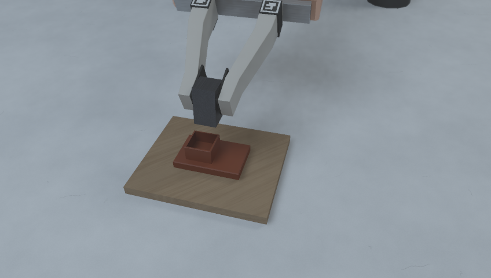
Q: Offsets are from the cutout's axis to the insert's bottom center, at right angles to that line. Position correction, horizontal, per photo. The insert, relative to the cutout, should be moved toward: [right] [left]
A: Left

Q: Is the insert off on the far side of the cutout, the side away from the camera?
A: Yes

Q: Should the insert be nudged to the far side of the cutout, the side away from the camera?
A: No

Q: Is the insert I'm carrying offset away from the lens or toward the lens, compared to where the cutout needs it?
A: It's offset away from the lens.

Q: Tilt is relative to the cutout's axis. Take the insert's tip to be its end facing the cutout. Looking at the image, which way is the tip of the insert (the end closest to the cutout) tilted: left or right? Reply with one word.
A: left

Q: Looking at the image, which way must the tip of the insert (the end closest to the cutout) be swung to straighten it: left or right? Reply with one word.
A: right
